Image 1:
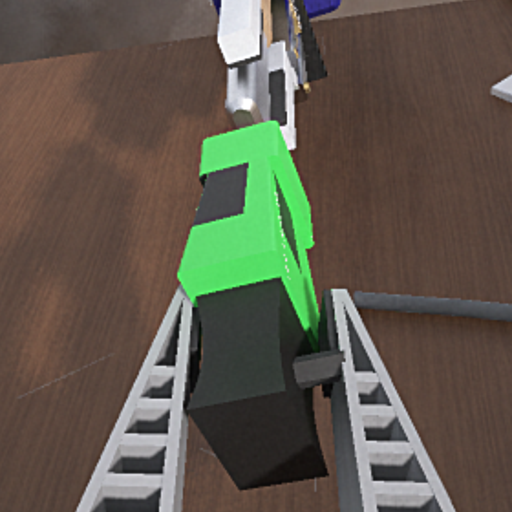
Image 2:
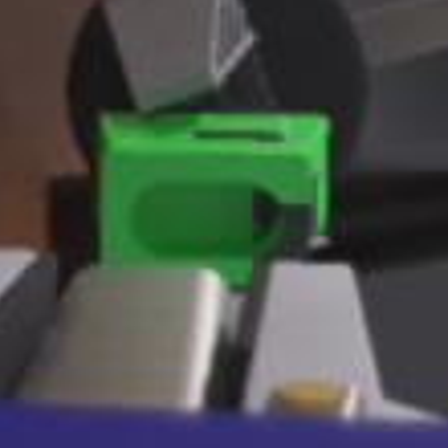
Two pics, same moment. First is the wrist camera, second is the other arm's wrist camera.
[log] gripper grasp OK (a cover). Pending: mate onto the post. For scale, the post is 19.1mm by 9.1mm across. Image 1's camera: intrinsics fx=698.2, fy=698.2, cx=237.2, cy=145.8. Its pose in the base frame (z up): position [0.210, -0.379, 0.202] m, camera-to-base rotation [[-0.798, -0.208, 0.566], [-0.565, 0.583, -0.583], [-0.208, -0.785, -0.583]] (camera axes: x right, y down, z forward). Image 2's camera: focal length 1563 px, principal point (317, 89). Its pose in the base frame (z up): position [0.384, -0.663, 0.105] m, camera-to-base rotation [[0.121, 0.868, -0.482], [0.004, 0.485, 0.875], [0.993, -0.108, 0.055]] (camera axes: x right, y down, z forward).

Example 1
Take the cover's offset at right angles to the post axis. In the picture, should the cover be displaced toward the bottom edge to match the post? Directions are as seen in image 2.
Yes
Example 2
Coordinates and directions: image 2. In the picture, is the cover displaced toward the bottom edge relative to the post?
No
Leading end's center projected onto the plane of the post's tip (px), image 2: (200, 264)
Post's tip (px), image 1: (248, 130)
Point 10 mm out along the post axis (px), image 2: (154, 282)
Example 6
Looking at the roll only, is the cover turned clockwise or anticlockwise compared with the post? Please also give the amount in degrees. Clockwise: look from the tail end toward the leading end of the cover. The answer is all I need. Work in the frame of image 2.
1° clockwise
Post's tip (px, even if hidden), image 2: (149, 301)
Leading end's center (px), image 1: (257, 175)
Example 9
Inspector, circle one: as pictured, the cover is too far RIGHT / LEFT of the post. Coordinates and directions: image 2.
Right
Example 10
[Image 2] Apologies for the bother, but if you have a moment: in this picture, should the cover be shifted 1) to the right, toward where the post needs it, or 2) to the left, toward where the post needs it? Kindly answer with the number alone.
2
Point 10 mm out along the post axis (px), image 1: (248, 152)
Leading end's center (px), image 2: (205, 220)
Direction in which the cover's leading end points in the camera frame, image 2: [0.05, 0.09, -0.99]
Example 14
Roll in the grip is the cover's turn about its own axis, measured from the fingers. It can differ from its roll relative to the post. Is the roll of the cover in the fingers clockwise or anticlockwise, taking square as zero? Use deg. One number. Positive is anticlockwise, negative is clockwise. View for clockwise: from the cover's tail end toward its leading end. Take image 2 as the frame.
+21
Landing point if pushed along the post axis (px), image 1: (257, 109)
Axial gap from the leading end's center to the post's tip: 0.0284 m
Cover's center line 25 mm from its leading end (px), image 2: (209, 190)
